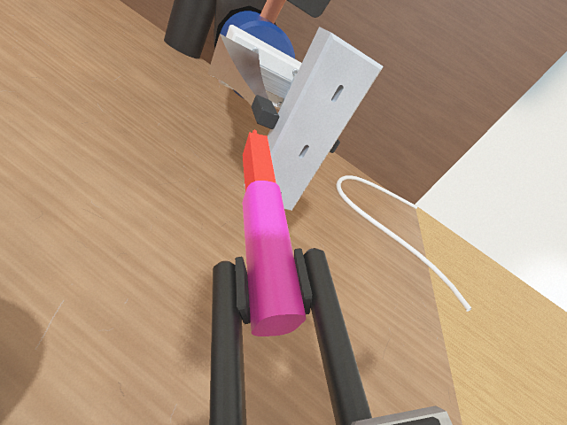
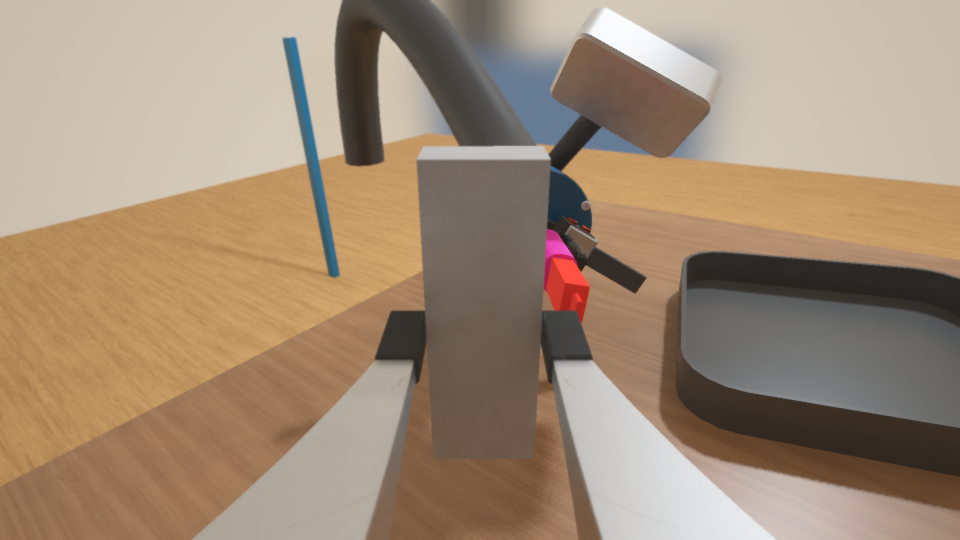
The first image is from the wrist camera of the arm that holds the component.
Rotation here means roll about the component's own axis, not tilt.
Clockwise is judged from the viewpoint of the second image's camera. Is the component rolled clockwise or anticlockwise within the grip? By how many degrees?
Anticlockwise, 22°
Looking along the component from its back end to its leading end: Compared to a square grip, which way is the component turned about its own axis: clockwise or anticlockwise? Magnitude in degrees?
Clockwise, 22°
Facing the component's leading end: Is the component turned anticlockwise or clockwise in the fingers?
Anticlockwise
